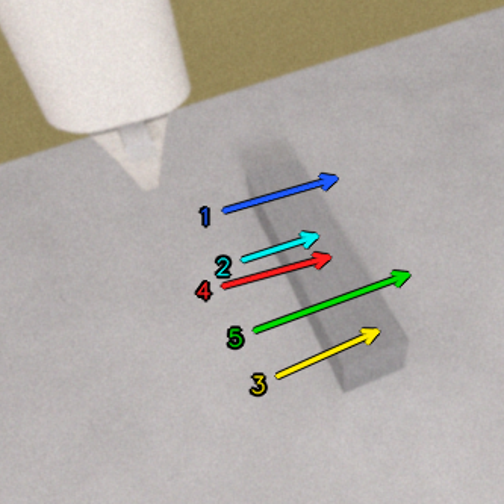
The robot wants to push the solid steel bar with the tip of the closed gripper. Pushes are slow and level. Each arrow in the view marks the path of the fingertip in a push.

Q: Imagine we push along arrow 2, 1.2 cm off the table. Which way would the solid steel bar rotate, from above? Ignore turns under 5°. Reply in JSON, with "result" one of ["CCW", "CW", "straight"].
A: {"result": "CW"}

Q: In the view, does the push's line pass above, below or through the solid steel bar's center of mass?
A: Above it

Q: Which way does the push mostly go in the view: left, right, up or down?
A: right

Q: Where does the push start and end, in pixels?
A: From (243, 259) to (315, 236)
